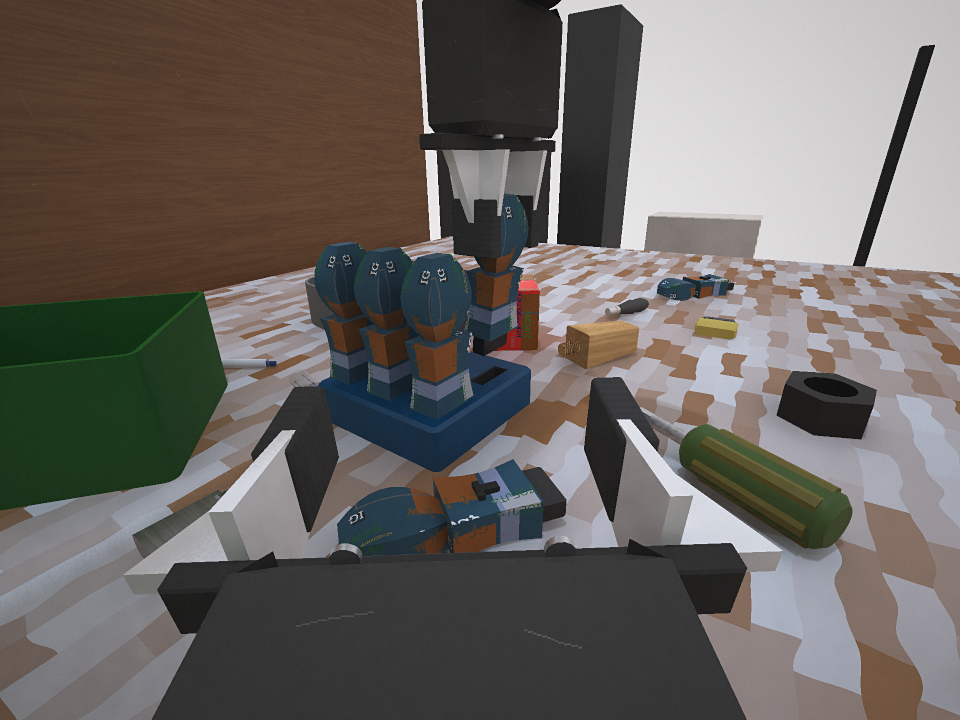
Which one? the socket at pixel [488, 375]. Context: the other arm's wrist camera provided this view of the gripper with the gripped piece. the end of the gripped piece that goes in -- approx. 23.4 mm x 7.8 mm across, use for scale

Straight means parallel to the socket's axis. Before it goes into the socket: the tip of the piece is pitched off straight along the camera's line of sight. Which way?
Away from the lens
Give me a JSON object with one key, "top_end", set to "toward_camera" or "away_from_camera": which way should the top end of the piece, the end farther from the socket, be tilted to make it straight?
{"top_end": "away_from_camera"}
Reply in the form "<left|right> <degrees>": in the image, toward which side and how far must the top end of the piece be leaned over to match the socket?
left 5
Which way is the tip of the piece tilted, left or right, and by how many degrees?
Left, 5 degrees
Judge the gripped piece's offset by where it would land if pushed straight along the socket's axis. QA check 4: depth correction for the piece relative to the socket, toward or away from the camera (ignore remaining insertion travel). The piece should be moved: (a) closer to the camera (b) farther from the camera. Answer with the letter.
a
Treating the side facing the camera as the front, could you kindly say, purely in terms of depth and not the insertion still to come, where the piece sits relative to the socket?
Behind it
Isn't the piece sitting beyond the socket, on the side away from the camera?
Yes
